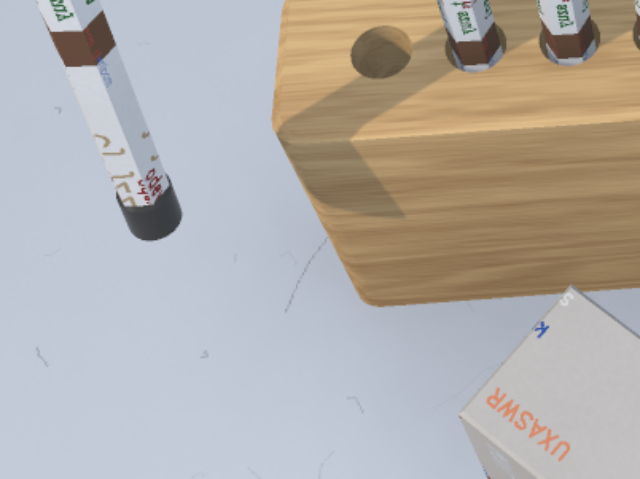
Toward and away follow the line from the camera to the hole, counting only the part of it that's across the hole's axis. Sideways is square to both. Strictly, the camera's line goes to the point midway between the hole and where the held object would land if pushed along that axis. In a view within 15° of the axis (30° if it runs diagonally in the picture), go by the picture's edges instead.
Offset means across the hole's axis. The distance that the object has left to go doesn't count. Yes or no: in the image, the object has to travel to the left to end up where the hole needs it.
No
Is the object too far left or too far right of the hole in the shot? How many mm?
Left, 40 mm
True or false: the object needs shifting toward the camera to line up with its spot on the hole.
False
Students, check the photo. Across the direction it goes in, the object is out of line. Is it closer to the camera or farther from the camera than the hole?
Closer
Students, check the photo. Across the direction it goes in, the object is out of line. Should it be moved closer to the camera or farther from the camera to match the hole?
Farther
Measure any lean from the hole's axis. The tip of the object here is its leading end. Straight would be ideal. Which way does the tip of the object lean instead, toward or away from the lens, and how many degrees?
Toward the lens, 5°
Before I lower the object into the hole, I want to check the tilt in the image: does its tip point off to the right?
No
